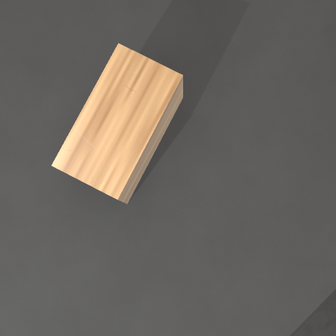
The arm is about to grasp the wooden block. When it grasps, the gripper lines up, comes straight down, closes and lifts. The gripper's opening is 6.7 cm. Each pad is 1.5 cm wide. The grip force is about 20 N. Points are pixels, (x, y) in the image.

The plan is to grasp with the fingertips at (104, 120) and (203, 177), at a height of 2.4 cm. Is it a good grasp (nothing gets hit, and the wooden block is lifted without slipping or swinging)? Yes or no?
No
